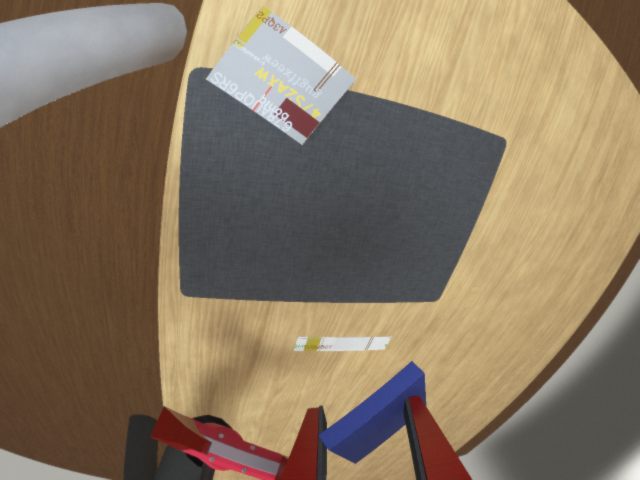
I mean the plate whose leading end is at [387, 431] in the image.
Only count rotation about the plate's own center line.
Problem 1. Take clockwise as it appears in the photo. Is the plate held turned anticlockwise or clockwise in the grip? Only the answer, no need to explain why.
anticlockwise
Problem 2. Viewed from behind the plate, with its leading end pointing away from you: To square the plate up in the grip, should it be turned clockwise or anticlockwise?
clockwise
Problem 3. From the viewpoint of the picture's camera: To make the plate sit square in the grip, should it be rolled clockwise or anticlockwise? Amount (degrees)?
clockwise, 32.1°
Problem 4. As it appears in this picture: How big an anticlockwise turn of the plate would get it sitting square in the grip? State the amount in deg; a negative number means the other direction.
-32.1
